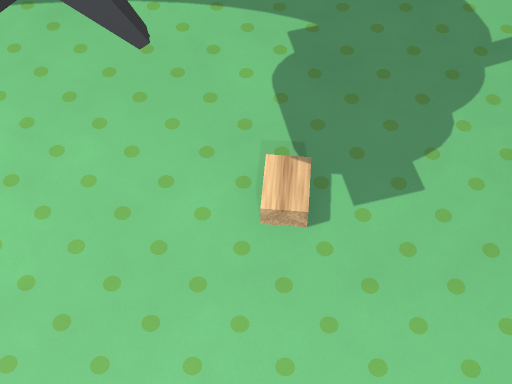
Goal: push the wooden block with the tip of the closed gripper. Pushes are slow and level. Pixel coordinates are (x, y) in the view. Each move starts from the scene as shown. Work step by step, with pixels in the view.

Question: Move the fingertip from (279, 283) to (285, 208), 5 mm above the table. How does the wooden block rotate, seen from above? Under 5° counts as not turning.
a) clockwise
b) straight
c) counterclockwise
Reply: Center of mass: (286, 190)
The line of the push goes through the center of mass.
That leaves almost no lever to turn it.
Answer: b

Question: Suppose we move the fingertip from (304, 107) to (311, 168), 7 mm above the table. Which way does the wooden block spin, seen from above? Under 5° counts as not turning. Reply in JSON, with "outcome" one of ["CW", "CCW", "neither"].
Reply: Center of mass: (286, 190)
Looking along the push, its line passes 12 mm left of the center of mass.
Pushing on the left turns it clockwise.
Answer: {"outcome": "CW"}

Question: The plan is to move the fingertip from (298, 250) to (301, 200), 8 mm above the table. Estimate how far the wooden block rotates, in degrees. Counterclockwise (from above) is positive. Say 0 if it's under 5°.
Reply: Center of mass: (286, 190)
Looking along the push, its line passes 7 mm right of the center of mass.
Pushing on the right turns it counterclockwise.
Answer: 18

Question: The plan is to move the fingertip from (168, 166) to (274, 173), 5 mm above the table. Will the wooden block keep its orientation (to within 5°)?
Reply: Center of mass: (286, 190)
Looking along the push, its line passes 10 mm left of the center of mass.
Pushing on the left turns it clockwise.
Answer: No.

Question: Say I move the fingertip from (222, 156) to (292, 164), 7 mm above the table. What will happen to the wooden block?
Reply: Center of mass: (286, 190)
Looking along the push, its line passes 14 mm left of the center of mass.
Pushing on the left turns it clockwise.
Answer: It slides, and turns clockwise by about 35° (seen from above).

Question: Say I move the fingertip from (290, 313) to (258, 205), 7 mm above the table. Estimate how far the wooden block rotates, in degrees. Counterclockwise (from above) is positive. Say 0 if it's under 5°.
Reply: Center of mass: (286, 190)
Looking along the push, its line passes 14 mm left of the center of mass.
Pushing on the left turns it clockwise.
Answer: -23

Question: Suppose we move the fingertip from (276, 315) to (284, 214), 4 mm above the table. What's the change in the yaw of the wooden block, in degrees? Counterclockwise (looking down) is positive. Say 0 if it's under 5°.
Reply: Center of mass: (286, 190)
The line of the push goes through the center of mass.
That leaves almost no lever to turn it.
Answer: 0

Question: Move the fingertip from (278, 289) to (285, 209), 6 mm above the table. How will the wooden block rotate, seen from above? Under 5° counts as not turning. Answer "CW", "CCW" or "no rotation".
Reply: Center of mass: (286, 190)
The line of the push goes through the center of mass.
That leaves almost no lever to turn it.
Answer: no rotation
